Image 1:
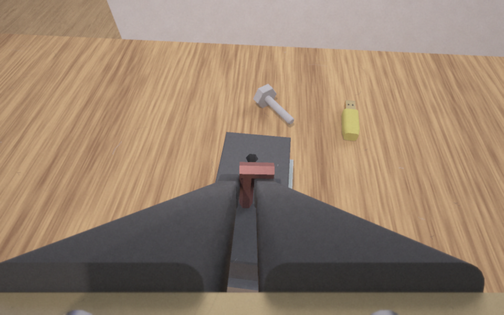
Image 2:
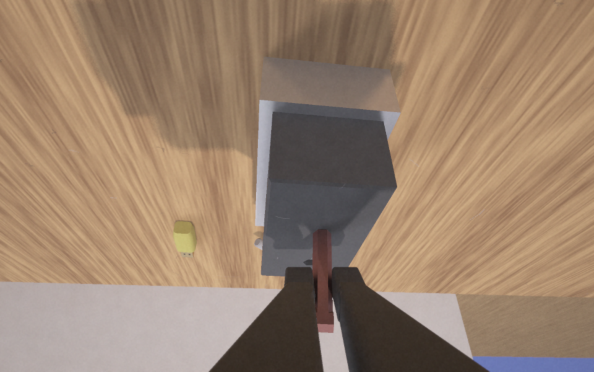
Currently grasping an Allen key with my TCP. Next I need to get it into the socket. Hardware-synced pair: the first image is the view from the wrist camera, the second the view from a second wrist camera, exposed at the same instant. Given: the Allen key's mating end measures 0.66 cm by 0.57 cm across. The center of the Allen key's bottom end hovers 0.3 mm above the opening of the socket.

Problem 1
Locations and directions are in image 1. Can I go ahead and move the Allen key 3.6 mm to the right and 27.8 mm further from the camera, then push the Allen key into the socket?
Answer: No. Swing the Allen key's rear end 2° to the left, pivoting on its tip. Roll it 7° clockwise, as seen from its rear end. Then make that move, and push it straight in.
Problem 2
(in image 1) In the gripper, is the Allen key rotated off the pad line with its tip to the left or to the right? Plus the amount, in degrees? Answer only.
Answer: Left, 2°
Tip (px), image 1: [245, 203]
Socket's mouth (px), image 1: [251, 158]
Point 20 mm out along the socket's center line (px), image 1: [251, 135]
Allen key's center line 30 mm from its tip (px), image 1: [247, 171]
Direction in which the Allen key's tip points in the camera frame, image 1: [-0.04, 0.57, 0.82]
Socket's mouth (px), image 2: [311, 262]
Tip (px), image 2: [322, 232]
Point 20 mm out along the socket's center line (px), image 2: [312, 310]
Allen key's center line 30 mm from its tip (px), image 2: [322, 318]
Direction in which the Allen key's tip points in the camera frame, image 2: [0.04, -0.80, 0.60]
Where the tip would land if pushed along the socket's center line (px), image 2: [322, 231]
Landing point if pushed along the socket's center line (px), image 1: [245, 203]
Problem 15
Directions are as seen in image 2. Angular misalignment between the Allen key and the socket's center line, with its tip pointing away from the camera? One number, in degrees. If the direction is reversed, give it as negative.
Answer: 1
